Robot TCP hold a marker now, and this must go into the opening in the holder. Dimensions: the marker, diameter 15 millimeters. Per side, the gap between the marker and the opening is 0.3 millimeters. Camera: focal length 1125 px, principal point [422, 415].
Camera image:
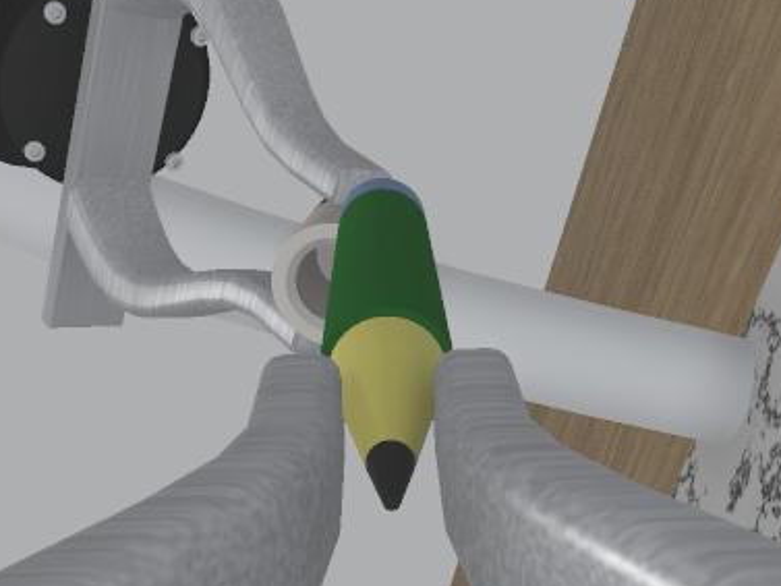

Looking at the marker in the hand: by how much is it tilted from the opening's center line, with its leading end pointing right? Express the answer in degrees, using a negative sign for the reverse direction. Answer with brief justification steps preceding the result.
Leading end at [382, 220]
50 mm back along its center line: [385, 297]
If it were straight, that would be at [322, 315]
The difference has a component of 61.8 px right
At about 7.34 px/mm, that's 61.8 / 7.34 = 8.4 mm
Its tail end leans asin(8.4 / 50) = 10° that way, so its leading end points left
Answer: -10

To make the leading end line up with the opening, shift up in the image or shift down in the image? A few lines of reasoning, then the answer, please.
Leading end at [382, 220], opening at [334, 286]
Gap along the axis ≈ 7.6 mm
Pushed straight in, it lands at [389, 209]
Its miss has a component of 79.3 px up in the image
Scale that way ≈ 5.27 px/mm
Offset = 79.3 / 5.27 = 15.0 mm
Answer: down

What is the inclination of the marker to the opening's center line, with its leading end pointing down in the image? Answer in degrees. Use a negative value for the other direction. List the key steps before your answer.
Leading end at [382, 220]
50 mm back along its center line: [385, 297]
If it were straight, that would be at [322, 315]
The difference has a component of 18.2 px up in the image
At about 7.07 px/mm, that's 18.2 / 7.07 = 2.6 mm
Its tail end leans asin(2.6 / 50) = 3° that way, so its leading end points down in the image
Answer: +3

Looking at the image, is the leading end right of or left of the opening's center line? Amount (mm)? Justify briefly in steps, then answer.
Leading end at [382, 220], opening at [334, 286]
Gap along the axis ≈ 7.6 mm
Pushed straight in, it lands at [389, 209]
Its miss has a component of 56.8 px right
Scale that way ≈ 5.35 px/mm
Offset = 56.8 / 5.35 = 10.6 mm
Answer: 10.6 mm right
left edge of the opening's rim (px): [293, 284]
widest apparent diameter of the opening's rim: 84 px
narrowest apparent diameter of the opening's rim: 77 px
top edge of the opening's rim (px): [332, 246]
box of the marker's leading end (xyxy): [345, 183, 419, 256]
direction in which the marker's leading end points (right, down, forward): [-0.04, -0.37, 0.93]
